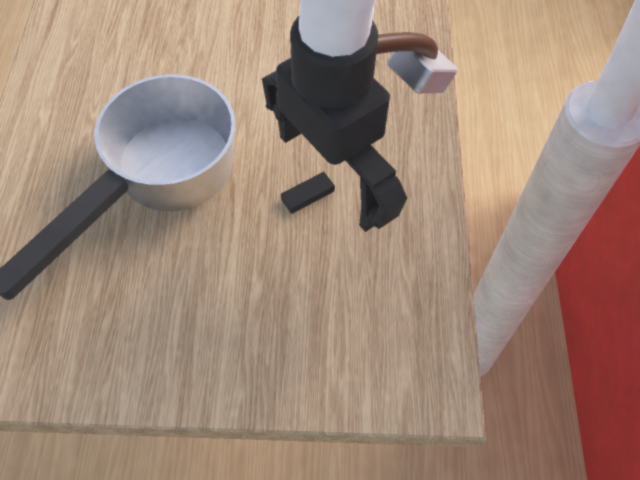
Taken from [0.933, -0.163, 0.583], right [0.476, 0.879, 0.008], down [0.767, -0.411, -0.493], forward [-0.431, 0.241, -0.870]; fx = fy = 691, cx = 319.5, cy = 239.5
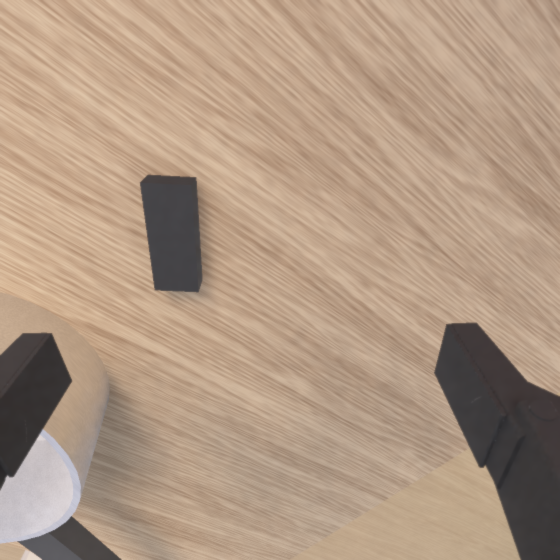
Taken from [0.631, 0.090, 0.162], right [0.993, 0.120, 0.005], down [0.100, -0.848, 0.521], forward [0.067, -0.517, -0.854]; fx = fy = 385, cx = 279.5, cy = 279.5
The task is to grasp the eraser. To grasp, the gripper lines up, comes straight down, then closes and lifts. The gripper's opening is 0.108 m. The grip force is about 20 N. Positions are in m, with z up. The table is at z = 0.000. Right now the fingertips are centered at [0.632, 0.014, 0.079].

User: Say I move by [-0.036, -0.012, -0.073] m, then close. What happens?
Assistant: It's held firmly, and lifts cleanly.
